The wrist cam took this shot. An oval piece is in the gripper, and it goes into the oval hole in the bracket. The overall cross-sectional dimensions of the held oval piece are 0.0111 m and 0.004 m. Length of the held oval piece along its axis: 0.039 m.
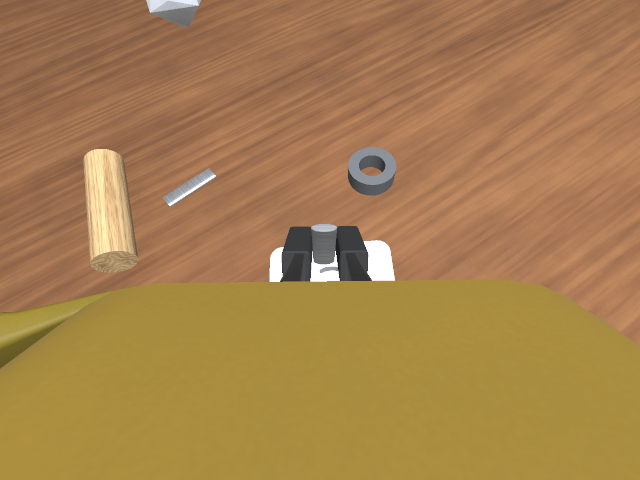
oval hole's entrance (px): [330, 270]
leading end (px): [323, 261]
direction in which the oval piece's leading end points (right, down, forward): [0.00, 0.43, 0.90]
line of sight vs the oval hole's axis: 22°
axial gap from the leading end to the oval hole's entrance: 16.7 mm
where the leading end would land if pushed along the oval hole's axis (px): [325, 272]
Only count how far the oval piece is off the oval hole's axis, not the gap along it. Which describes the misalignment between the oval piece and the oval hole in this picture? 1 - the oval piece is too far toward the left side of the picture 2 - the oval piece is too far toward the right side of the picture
1
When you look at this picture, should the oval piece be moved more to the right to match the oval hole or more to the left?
right
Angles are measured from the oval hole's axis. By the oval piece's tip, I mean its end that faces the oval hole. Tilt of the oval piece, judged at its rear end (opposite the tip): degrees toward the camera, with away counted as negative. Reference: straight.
2°
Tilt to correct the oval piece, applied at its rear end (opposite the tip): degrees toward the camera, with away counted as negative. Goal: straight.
-2°
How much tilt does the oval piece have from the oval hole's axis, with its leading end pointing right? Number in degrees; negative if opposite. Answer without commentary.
-3
